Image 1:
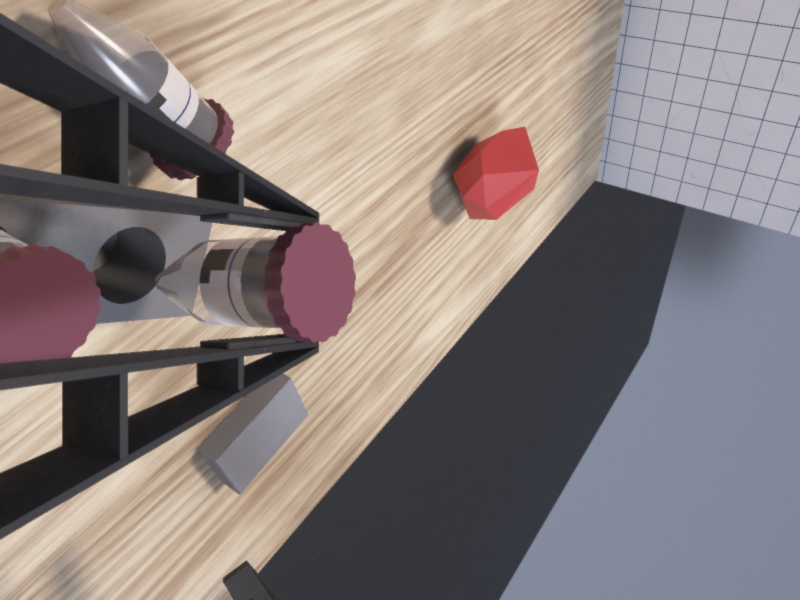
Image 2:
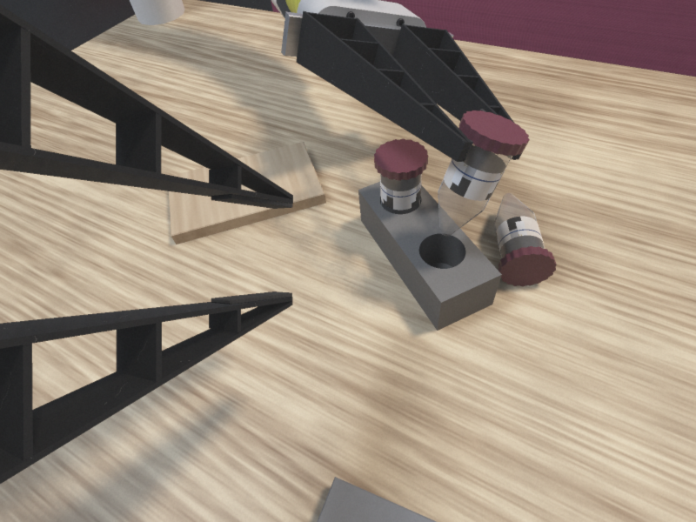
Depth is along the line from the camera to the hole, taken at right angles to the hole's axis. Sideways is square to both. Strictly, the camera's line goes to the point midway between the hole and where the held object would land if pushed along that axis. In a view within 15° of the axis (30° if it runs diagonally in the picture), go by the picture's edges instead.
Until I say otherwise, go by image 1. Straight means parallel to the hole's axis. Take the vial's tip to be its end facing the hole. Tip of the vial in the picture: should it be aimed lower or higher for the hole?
higher
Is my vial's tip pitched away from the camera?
Yes.
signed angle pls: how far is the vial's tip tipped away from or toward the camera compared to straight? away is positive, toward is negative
+8.6°
